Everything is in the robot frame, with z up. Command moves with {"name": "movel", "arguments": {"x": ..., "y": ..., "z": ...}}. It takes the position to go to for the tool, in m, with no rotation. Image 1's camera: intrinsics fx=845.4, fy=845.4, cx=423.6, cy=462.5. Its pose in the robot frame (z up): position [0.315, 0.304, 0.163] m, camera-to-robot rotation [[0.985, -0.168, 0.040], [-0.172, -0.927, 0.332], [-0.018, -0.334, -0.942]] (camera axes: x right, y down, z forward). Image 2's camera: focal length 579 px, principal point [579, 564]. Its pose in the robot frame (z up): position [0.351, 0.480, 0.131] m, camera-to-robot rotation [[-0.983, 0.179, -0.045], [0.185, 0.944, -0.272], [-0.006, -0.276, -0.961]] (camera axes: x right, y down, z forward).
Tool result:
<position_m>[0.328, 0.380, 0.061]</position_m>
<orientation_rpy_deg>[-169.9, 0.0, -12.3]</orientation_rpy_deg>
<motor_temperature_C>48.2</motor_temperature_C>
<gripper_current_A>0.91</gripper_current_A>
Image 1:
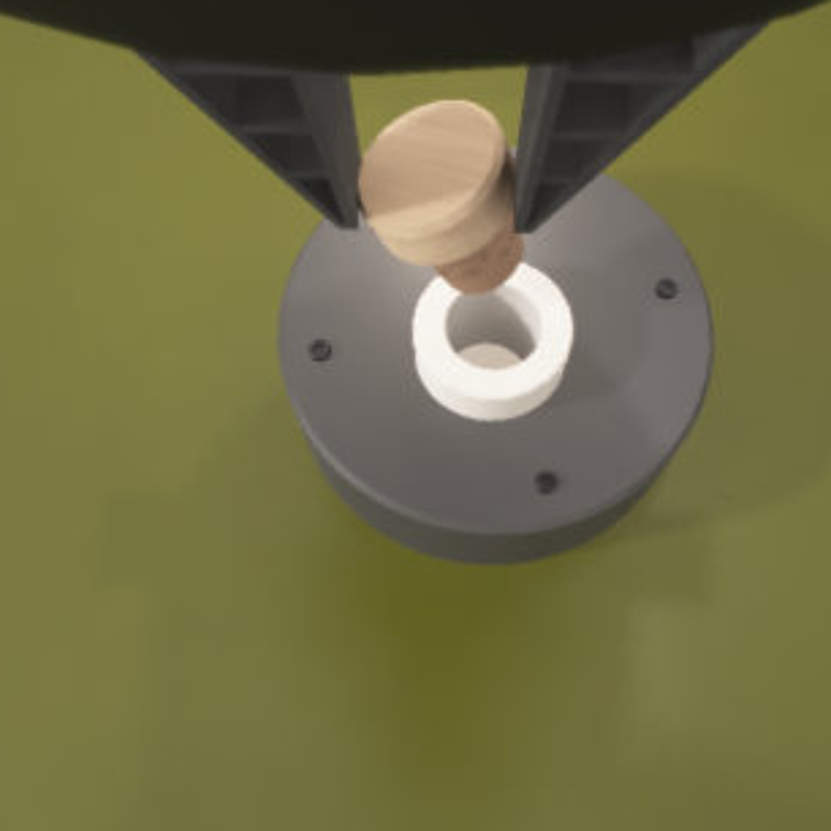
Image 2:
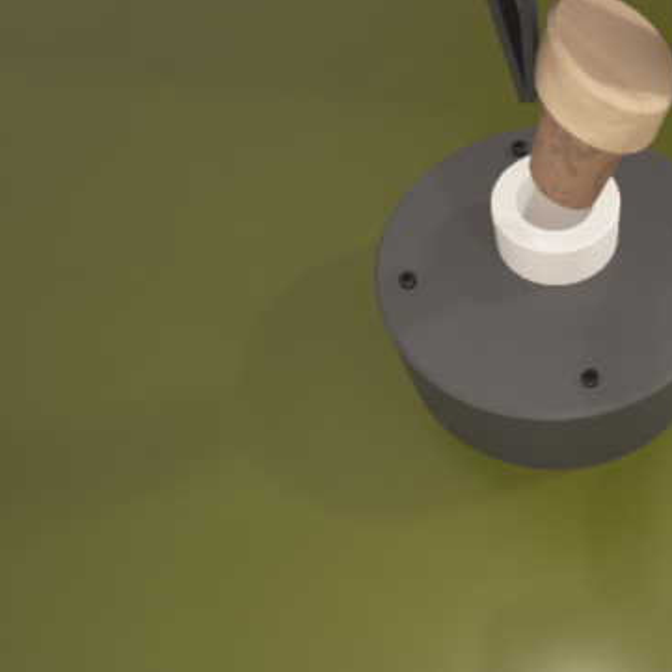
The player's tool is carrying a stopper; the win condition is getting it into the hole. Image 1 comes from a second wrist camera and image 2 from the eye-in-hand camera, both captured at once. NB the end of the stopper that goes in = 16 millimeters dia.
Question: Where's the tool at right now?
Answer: [0.328, 0.380, 0.061]
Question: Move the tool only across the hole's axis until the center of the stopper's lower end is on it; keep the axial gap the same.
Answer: {"name": "movel", "arguments": {"x": 0.329, "y": 0.373, "z": 0.061}}
